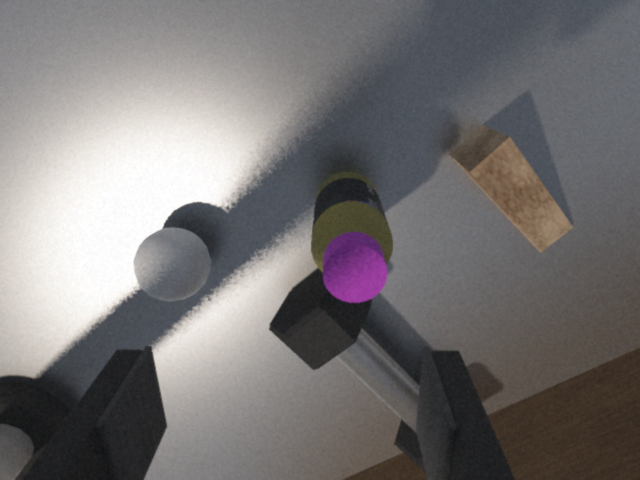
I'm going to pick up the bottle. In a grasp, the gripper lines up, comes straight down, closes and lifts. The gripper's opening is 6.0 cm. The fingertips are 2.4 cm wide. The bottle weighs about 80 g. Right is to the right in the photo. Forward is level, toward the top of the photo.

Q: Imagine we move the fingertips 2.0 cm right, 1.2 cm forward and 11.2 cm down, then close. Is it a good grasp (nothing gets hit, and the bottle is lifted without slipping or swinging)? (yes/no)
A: no
